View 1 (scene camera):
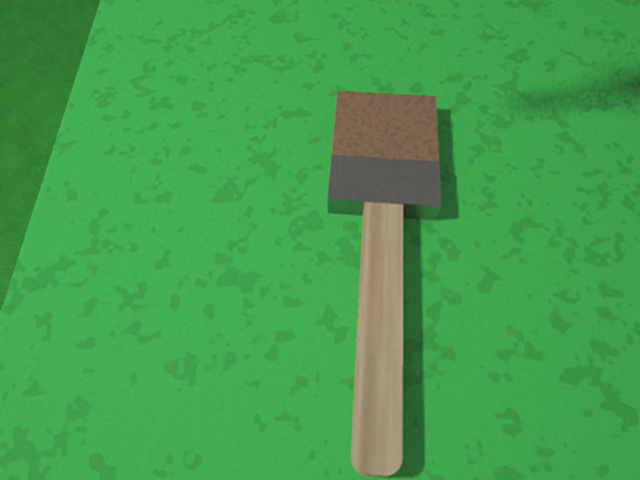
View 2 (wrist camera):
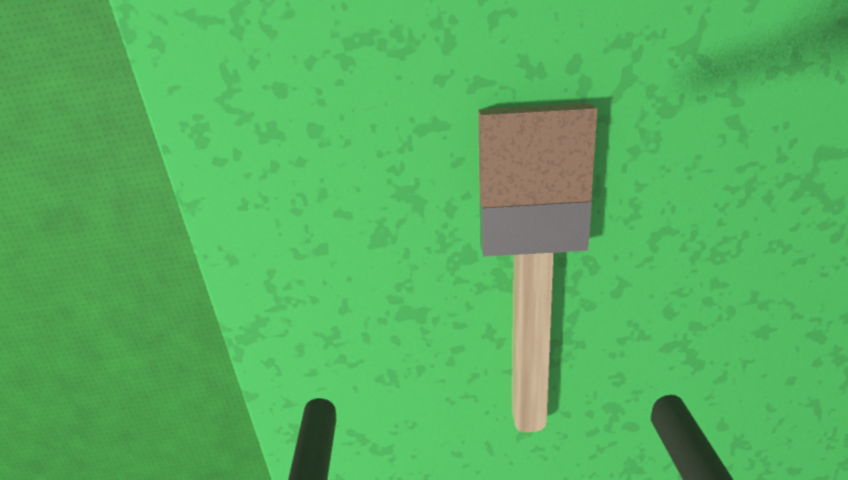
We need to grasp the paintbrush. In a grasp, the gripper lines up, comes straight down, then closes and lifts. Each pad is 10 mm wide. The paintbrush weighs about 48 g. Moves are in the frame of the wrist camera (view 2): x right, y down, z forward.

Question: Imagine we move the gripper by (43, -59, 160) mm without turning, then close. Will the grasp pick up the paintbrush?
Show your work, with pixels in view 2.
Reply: Open fingertips: (469, 201) and (615, 201)
Their height above the table: 5 mm
Way in: clear.
The fingers overlap it by 8 mm from their tips.
Width at the pads: 52 mm
Once gripped, the pads press on it head-on.
Weight: about 48 g
Center of mass: (533, 248), 26 mm horizontally from the middle of where it's gripped
The pads can hold that.
Answer: Yes

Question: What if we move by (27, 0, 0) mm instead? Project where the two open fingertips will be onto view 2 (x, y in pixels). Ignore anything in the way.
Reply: (453, 412) and (765, 409)

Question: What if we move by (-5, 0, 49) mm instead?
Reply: (341, 367) and (574, 365)

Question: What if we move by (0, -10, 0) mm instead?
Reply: (336, 369) and (650, 367)
